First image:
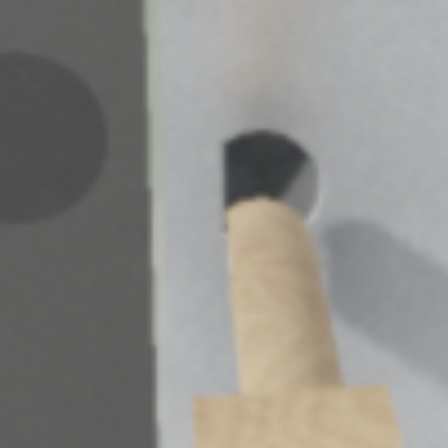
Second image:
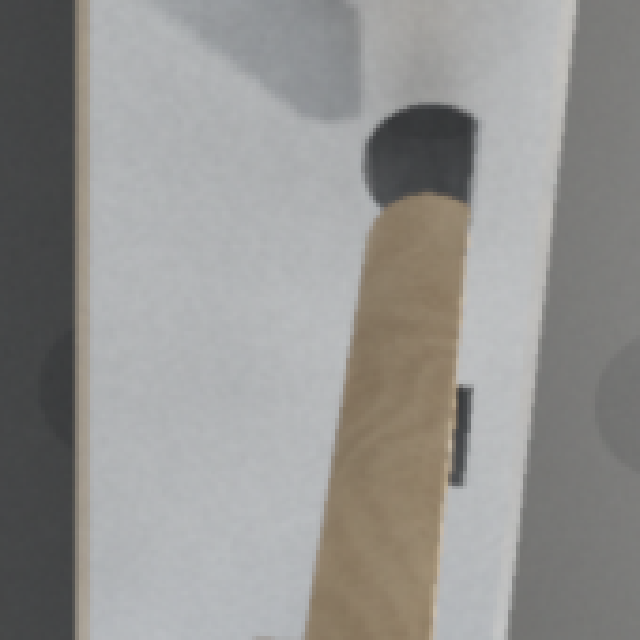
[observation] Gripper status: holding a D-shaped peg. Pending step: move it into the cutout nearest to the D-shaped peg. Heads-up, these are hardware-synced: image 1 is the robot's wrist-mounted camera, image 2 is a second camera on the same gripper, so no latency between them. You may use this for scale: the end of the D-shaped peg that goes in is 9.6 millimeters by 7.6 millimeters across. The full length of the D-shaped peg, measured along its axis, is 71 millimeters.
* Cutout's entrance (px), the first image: (260, 187)
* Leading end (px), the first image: (260, 253)
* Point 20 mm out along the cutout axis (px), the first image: (263, 281)
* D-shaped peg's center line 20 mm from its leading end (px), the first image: (271, 333)
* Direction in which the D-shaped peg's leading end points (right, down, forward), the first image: [-0.08, -0.13, 0.99]
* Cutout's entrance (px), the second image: (430, 169)
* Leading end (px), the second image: (430, 250)
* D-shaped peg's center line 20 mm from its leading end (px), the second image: (411, 413)
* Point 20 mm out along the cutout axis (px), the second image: (426, 287)
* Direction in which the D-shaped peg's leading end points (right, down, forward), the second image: [0.04, -0.58, 0.82]
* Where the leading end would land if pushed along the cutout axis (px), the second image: (433, 168)
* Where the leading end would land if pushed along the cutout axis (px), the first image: (258, 188)
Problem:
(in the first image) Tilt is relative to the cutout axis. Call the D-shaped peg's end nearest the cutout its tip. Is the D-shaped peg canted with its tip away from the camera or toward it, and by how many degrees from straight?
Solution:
Tip away from the camera, 6°
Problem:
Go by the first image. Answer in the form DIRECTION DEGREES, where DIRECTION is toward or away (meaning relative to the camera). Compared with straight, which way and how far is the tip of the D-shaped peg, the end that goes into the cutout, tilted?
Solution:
away 6
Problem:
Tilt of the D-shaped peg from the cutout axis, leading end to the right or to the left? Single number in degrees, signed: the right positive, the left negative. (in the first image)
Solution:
-2
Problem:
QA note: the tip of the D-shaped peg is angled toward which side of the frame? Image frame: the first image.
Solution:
Left
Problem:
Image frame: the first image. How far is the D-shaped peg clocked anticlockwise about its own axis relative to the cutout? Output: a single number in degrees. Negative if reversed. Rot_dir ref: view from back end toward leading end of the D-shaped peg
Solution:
1
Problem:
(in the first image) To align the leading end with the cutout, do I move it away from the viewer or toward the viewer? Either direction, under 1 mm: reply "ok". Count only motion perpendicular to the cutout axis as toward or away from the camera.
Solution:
ok
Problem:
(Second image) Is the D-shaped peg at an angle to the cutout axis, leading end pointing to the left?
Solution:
No
